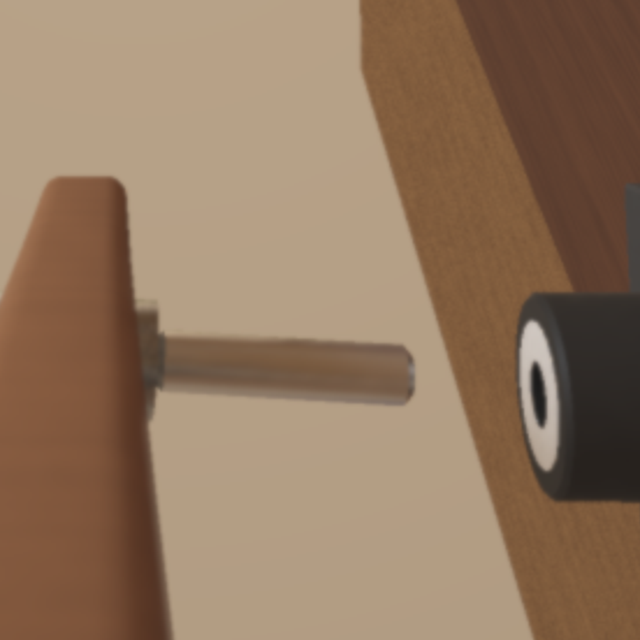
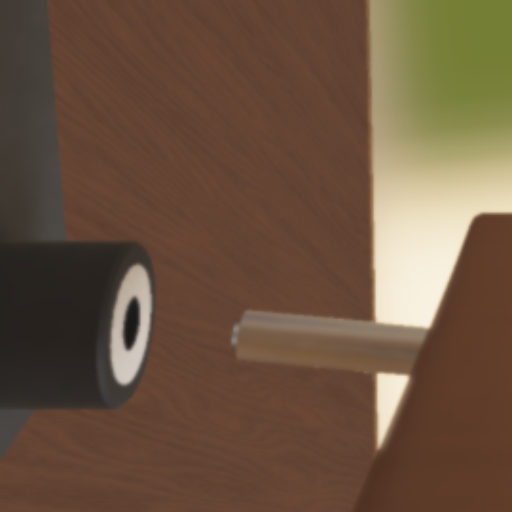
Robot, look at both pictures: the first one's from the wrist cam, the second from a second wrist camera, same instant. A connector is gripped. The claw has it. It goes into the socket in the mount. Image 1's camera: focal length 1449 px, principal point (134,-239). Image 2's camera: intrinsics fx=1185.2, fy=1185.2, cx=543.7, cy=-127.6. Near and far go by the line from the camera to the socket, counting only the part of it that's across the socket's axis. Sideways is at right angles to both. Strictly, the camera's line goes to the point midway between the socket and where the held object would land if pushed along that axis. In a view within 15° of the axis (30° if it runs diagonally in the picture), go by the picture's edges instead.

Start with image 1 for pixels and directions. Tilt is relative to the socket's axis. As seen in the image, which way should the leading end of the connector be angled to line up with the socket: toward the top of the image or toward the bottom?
top

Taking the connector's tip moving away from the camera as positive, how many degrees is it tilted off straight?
4°

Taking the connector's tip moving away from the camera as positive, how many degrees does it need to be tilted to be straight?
-4°

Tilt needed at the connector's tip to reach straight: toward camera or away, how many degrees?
Toward, 4°

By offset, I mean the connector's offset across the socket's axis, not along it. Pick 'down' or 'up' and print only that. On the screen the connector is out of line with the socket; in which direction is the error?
up

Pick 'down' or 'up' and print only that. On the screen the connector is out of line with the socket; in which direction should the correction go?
down

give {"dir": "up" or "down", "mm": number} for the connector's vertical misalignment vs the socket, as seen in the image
{"dir": "up", "mm": 1.2}
